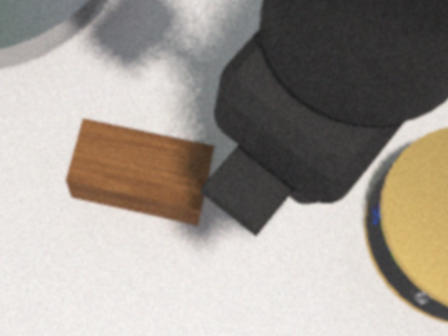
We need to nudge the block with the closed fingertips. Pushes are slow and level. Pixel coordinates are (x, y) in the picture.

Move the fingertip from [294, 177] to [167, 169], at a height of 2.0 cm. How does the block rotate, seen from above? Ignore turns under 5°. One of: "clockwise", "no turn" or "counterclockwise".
no turn
